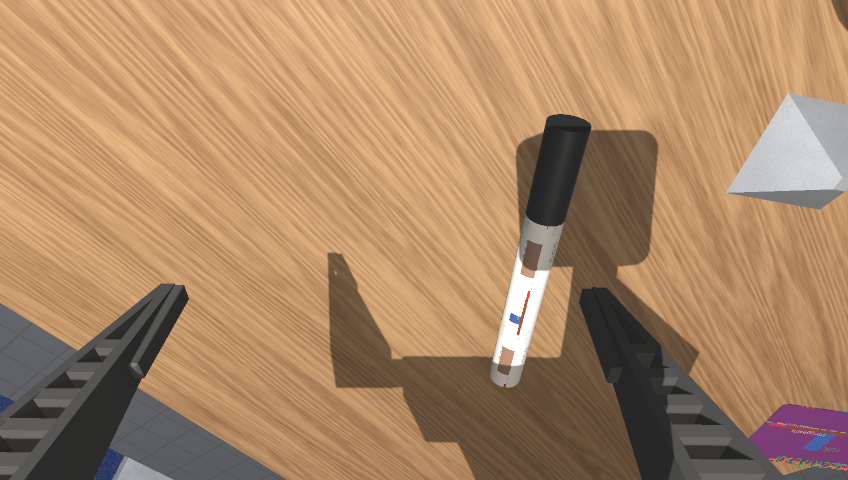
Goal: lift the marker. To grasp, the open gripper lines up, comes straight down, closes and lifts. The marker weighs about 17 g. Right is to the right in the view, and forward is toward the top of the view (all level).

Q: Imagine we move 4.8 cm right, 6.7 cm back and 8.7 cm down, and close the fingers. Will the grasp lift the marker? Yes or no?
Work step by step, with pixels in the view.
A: Open fingertips: [406, 275] and [612, 277]
Their height above the table: 0.6 cm
Way in: clear.
The fingers overlap it by 1.0 cm from their tips.
Width at the pads: 1.5 cm
Once gripped, the pads press on it about 5° from head-on.
Weight: about 17 g
Center of mass: [531, 271], 0.5 cm horizontally from the middle of where it's gripped
The pads can hold that.
Answer: Yes
